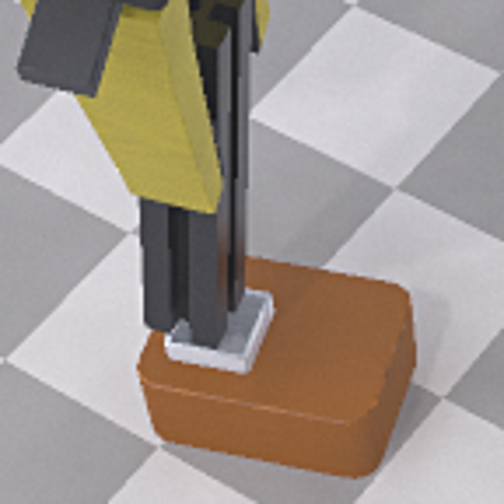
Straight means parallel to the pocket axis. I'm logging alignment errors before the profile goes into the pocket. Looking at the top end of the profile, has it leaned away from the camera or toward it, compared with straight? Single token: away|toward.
toward

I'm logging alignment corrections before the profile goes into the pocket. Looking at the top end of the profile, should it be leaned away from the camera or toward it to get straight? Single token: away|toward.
away

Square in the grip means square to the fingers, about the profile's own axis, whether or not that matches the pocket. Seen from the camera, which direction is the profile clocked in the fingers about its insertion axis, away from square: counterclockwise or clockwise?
clockwise

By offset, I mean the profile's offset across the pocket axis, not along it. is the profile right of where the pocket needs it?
no

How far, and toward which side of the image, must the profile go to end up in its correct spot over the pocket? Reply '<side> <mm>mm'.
right 5mm

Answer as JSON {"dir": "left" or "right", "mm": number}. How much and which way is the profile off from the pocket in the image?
{"dir": "left", "mm": 5}

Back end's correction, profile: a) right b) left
b

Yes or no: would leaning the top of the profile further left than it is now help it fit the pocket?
yes

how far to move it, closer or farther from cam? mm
farther, 2 mm
